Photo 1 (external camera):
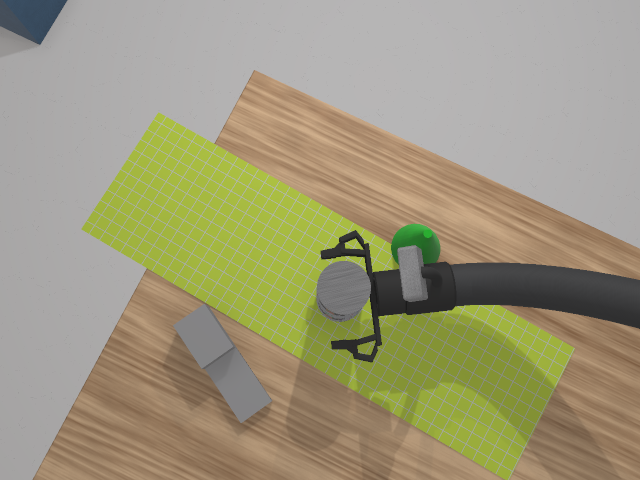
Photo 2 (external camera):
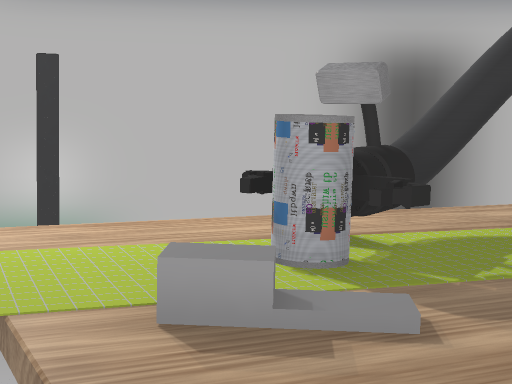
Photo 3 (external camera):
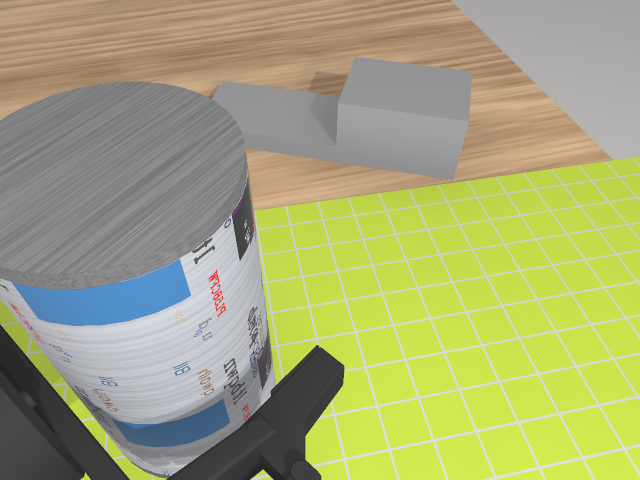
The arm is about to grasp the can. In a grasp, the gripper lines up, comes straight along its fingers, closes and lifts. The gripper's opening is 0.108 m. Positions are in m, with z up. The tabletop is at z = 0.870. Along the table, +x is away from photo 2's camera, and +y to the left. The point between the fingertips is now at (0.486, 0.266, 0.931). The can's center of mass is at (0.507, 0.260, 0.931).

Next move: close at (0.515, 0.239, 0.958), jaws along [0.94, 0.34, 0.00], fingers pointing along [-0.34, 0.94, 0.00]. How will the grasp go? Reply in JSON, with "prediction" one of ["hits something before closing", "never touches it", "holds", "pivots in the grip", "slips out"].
{"prediction": "slips out"}
